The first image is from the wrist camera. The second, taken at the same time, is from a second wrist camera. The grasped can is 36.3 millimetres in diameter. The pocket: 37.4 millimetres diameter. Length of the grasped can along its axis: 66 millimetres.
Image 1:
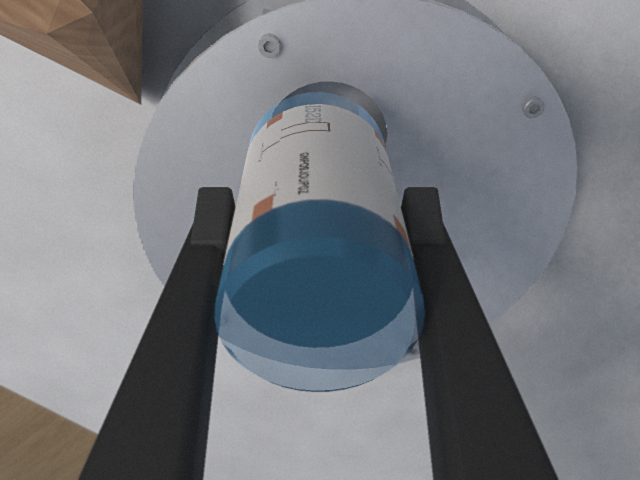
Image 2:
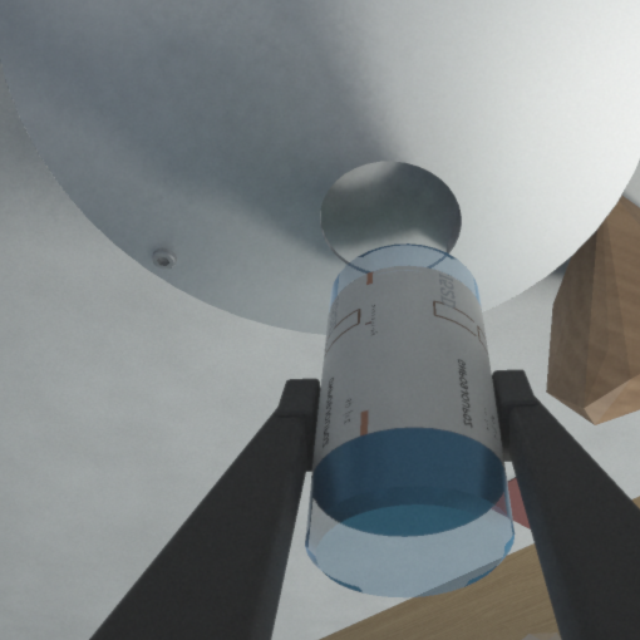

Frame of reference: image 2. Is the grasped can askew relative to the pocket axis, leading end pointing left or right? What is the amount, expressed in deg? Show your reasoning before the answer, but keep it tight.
Leading end at (405, 297)
50 mm back along its center line: (409, 474)
If it were straight, that would be at (403, 472)
The difference has a component of 5.9 px right
At about 5.3 px/mm, that's 5.9 / 5.3 = 1.1 mm
Its tail end leans asin(1.1 / 50) = 1° that way, so its leading end points left
Answer: Left, 1 degree
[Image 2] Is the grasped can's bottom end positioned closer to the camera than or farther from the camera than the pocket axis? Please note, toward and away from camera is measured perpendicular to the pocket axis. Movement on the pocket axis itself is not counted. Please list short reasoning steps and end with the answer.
Image 2: leading end at (405, 297), pocket at (391, 223)
Image 1: leading end at (316, 155), pocket at (326, 140)
Let g be the gap along the axis, d the offset away from image 2's camera, and s the offset to the right in image 2
s ≈ 4.0 mm
In image 2 it looks 17.9 mm out along the axis: 0.57 g + 0.82 d - 0.02 s = 17.9
In image 1 it looks 3.5 mm out along the axis: 0.44 g - 0.89 d - 0.14 s = 3.5
Solving: g = 22.3 mm, d = 6.4 mm
Answer: Farther
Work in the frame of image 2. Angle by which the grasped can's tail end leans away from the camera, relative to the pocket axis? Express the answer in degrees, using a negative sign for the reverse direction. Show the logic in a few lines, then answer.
Leading end at (405, 297)
50 mm back along its center line: (409, 474)
If it were straight, that would be at (403, 472)
The difference has a component of 2.0 px farther from the camera
At about 3.08 px/mm, that's 2.0 / 3.08 = 0.6 mm
Its tail end leans asin(0.6 / 50) = 1° that way, so its leading end points closer to the camera
Answer: 1
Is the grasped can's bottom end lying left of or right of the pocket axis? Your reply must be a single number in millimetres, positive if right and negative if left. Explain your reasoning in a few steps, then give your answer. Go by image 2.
Leading end at (405, 297), pocket at (391, 223)
Gap along the axis ≈ 22.1 mm
Pushed straight in, it lands at (405, 243)
Its miss has a component of 15.2 px right
Scale that way ≈ 3.74 px/mm
Offset = 15.2 / 3.74 = 4.1 mm
Answer: 4.1
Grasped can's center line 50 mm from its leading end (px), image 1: (318, 272)
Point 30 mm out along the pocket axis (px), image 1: (331, 191)
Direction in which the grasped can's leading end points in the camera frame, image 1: [-0.01, -0.59, 0.81]
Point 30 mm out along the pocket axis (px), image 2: (388, 298)
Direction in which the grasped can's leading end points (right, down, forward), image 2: [-0.06, -0.65, 0.76]
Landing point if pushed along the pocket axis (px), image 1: (314, 120)
